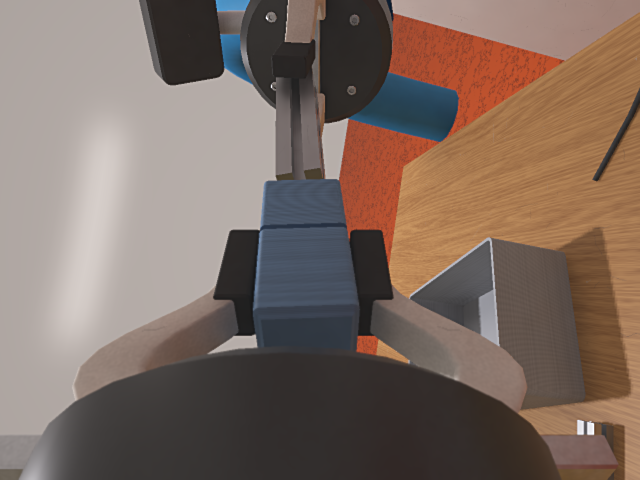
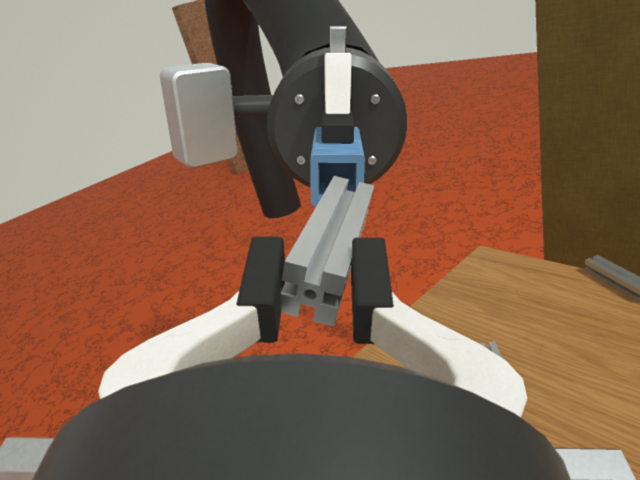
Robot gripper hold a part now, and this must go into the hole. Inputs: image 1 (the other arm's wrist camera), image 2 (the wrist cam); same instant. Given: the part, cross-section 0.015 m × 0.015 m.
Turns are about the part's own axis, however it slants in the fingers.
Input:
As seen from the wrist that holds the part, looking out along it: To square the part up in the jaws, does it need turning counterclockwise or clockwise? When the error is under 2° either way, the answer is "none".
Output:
counterclockwise
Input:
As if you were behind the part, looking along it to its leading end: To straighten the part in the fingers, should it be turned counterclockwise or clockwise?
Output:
counterclockwise
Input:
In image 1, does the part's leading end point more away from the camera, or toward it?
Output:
toward
